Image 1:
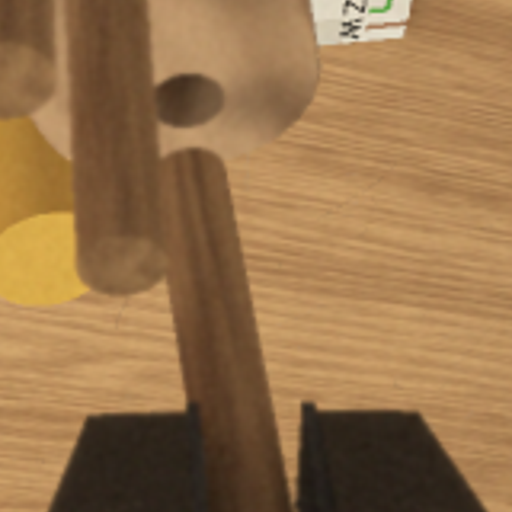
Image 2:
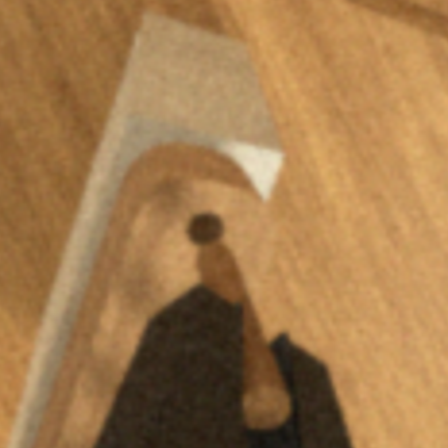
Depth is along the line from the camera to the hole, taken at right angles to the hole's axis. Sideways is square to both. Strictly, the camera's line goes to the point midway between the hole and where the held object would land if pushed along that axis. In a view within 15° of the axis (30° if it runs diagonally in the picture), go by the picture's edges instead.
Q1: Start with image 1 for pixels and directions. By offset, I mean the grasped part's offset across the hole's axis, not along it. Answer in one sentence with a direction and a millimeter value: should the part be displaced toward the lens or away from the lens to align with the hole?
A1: It should be displaced 1.0 mm away from the lens.
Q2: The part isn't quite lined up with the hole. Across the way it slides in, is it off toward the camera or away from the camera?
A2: toward
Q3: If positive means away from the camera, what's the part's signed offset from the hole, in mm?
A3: -1.0 mm
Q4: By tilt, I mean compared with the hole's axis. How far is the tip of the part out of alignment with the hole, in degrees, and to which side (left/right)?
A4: 4 degrees, left
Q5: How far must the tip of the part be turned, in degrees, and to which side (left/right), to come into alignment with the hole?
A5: 4 degrees, right
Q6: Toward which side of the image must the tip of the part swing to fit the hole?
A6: Right
